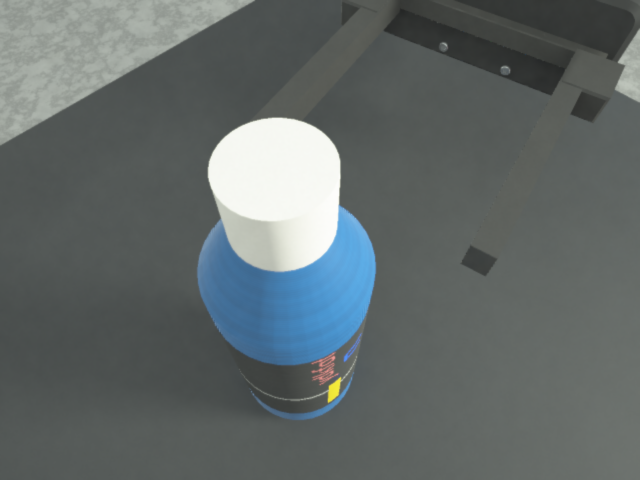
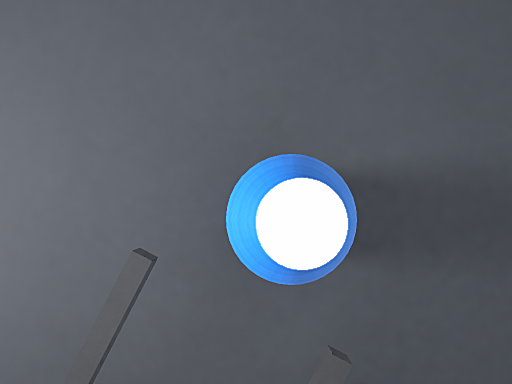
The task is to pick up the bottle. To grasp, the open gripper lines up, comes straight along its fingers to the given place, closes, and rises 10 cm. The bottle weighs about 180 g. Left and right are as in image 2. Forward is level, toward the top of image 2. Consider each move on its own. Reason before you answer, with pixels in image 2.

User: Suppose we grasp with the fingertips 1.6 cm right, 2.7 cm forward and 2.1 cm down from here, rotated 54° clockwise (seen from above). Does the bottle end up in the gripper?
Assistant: Open fingertips: [263, 150] and [289, 327]
Their height above the table: 6.3 cm
Way in: clear.
The fingers overlap it by 2.0 cm from their tips.
Width at the pads: 4.9 cm
Once gripped, the pads press on it about 20° from head-on.
Weight: about 180 g
Center of mass: [285, 216]
The pads can hold that.
Answer: Yes

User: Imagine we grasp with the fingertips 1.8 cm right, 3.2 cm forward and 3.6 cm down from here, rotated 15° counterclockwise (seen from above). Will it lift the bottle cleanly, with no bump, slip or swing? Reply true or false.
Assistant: Open fingertips: [198, 209] and [361, 244]
Their height above the table: 4.8 cm
Way in: clear.
The fingers overlap it by 2.0 cm from their tips.
Width at the pads: 4.9 cm
Once gripped, the pads press on it about 15° from head-on.
Weight: about 180 g
Center of mass: [285, 216]
The pads can hold that.
Answer: true

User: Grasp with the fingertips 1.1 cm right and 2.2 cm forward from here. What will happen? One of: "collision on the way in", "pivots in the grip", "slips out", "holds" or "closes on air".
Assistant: Open fingertips: [182, 207] and [356, 297]
Their height above the table: 8.4 cm
Way in: clear.
The fingers overlap it by 0.9 cm from their tips.
They meet a corner or a slope.
That's too steep for friction to hold.
Answer: slips out

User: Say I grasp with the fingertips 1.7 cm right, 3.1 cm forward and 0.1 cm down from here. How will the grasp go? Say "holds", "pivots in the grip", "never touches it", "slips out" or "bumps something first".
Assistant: Open fingertips: [194, 187] and [367, 276]
Their height above the table: 8.3 cm
Way in: clear.
The fingers overlap it by 1.9 cm from their tips.
Width at the pads: 4.9 cm
Once gripped, the pads press on it about 15° from head-on.
Weight: about 180 g
Center of mass: [285, 216]
The pads can hold that.
Answer: holds

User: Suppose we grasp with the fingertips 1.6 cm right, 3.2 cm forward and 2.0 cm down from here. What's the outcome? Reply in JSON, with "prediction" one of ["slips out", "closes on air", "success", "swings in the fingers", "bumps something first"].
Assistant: Open fingertips: [199, 186] and [358, 268]
Their height above the table: 6.4 cm
Way in: clear.
The fingers overlap it by 2.0 cm from their tips.
Width at the pads: 4.9 cm
Once gripped, the pads press on it about 15° from head-on.
Weight: about 180 g
Center of mass: [285, 216]
The pads can hold that.
Answer: {"prediction": "success"}

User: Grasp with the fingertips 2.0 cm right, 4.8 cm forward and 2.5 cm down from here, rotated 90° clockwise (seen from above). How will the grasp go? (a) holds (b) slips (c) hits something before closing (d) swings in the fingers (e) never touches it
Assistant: Open fingertips: [245, 272] and [324, 117]
Their height above the table: 6.0 cm
Way in: clear.
The fingers overlap it by 2.1 cm from their tips.
Width at the pads: 5.0 cm
Once gripped, the pads press on it about 10° from head-on.
Weight: about 180 g
Center of mass: [285, 216]
The pads can hold that.
Answer: a

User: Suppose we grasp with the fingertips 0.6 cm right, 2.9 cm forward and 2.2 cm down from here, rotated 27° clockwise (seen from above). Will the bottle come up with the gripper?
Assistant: Open fingertips: [205, 162] and [309, 306]
Their height above the table: 6.2 cm
Way in: clear.
The fingers overlap it by 1.0 cm from their tips.
They meet a corner or a slope.
That's too steep for friction to hold.
Answer: No.

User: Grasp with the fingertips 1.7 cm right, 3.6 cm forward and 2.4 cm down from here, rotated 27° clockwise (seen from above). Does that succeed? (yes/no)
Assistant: Open fingertips: [228, 148] and [331, 291]
Their height above the table: 6.1 cm
Way in: clear.
The fingers overlap it by 2.3 cm from their tips.
Width at the pads: 5.0 cm
Once gripped, the pads press on it about 10° from head-on.
Weight: about 180 g
Center of mass: [285, 216]
The pads can hold that.
Answer: yes
